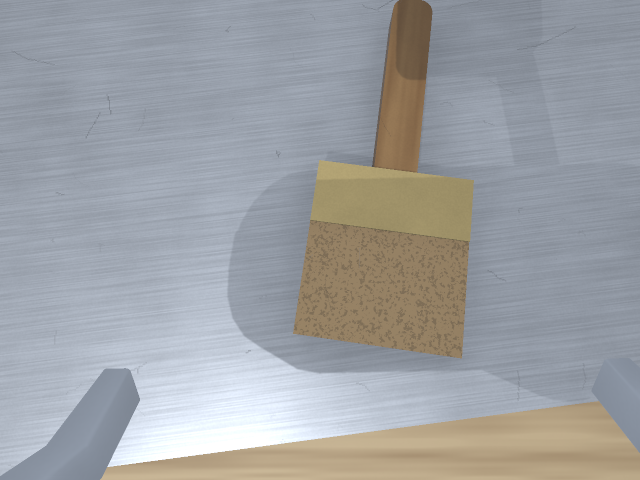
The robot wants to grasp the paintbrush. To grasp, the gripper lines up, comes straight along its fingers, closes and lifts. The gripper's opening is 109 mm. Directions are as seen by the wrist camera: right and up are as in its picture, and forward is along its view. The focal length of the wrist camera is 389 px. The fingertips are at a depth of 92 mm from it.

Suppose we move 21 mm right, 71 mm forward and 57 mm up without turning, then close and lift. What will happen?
It's held firmly, and lifts cleanly.
